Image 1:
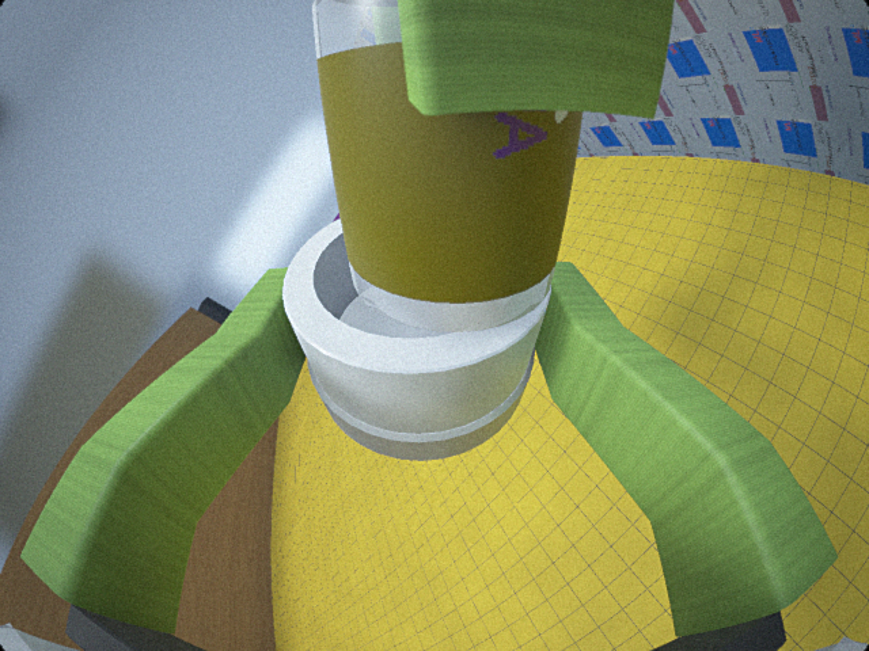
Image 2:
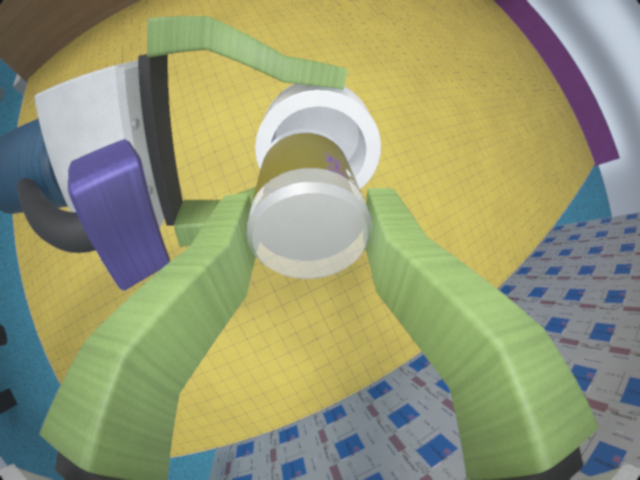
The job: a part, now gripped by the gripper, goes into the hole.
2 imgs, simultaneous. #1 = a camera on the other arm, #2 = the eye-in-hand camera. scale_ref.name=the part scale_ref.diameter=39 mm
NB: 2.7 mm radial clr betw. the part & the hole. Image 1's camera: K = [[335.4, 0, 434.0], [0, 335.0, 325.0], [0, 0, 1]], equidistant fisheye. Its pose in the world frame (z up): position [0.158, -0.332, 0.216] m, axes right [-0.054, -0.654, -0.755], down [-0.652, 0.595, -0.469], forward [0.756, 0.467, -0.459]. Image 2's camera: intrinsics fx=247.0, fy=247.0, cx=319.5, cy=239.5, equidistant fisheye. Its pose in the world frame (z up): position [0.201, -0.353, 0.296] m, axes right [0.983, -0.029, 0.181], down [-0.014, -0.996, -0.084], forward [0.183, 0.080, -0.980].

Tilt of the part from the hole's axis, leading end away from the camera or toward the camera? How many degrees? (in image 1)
Toward, 3°
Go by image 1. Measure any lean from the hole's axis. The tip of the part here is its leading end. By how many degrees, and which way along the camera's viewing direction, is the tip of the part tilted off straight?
3° toward the camera
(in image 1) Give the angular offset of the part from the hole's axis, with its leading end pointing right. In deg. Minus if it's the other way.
1
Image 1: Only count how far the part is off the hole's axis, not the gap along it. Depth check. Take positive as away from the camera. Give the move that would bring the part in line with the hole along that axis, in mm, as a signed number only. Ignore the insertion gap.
+5.5
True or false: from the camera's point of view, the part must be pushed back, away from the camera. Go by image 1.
True
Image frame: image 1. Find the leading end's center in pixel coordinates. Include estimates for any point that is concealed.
(452, 269)
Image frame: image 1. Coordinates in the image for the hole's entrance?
(415, 258)
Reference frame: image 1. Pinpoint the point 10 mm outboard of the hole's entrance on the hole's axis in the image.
(413, 217)
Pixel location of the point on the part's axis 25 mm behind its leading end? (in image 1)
(453, 144)
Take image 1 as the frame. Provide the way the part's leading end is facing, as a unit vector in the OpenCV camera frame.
[0.02, 0.72, 0.70]
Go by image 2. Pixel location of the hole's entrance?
(318, 153)
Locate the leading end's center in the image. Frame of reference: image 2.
(304, 166)
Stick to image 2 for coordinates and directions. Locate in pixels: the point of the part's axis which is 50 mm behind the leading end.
(310, 240)
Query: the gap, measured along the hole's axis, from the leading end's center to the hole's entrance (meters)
0.0012 m
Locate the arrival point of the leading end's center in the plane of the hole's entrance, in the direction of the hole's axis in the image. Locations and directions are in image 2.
(304, 165)
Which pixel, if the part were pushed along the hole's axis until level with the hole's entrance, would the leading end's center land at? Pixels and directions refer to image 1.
(452, 274)
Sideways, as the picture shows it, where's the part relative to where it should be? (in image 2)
Too far left
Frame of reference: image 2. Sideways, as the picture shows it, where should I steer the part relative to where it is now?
Further right
